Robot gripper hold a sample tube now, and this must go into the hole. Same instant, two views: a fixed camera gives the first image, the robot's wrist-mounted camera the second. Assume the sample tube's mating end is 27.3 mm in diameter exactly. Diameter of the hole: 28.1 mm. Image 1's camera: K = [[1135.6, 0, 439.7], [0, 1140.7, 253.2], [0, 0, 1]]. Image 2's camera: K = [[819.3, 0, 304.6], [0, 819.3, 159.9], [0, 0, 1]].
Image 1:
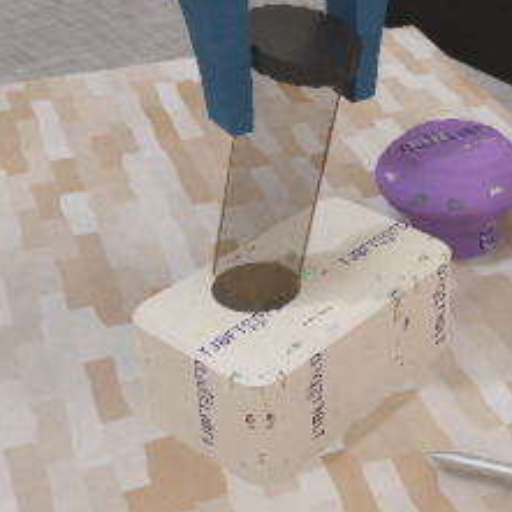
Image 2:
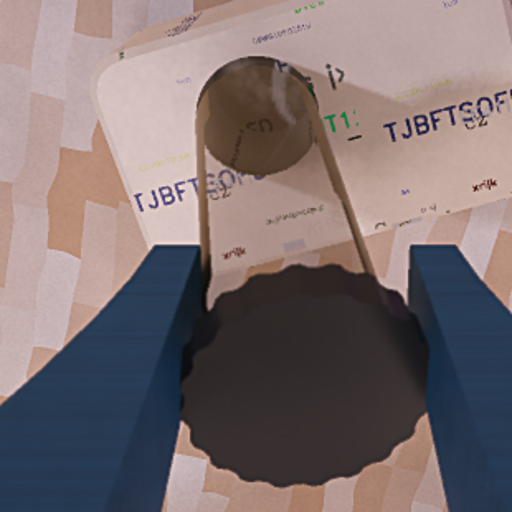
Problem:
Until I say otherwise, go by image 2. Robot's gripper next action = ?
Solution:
Tilt the sample tube's tail end 10 degrees to the left and 9 degrees toward the viewer, pivoting on its tip. Then push it straight in.
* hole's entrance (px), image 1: (256,286)
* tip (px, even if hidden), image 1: (255,276)
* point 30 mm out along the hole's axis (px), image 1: (250,203)
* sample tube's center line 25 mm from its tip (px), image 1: (268,211)
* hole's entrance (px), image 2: (257,117)
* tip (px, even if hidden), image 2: (256,121)
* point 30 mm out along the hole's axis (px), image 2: (249,157)
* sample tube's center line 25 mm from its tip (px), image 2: (267,176)
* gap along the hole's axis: 0.0040 m
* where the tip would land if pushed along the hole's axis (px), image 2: (257,117)
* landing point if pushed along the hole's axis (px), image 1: (256,286)
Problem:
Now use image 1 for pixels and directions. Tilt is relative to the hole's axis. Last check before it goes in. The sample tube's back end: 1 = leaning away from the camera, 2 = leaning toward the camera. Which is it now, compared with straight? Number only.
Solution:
2
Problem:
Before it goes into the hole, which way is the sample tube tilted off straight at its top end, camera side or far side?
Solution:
Camera side
